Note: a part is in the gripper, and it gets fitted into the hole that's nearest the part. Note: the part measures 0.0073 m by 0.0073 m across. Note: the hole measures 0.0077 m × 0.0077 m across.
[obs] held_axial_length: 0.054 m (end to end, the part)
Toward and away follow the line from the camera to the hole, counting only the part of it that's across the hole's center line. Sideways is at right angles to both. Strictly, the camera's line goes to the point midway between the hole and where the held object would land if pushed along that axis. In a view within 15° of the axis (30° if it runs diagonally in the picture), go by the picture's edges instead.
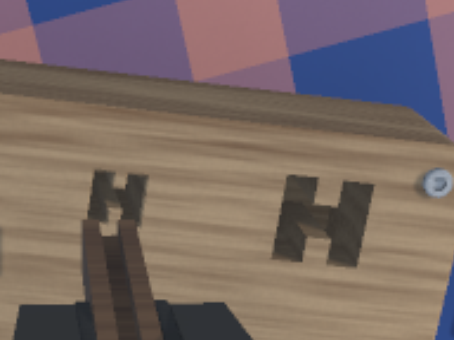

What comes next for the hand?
Swing the part's rear end 2° right, pivoting on its tip. Turn it 8° clockwise, as seen from its rear end. Shift the part 3.3 mm right and 1.6 mm to the near side. Then slide it straight in.

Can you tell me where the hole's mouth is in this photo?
x=116, y=199

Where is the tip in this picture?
x=107, y=244

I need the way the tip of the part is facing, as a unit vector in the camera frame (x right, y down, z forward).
[0.01, -0.37, 0.93]

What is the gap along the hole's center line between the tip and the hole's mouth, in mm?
13.8 mm

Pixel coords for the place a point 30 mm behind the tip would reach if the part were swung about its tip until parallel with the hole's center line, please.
x=132, y=317

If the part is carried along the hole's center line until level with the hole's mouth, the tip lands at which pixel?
x=98, y=216
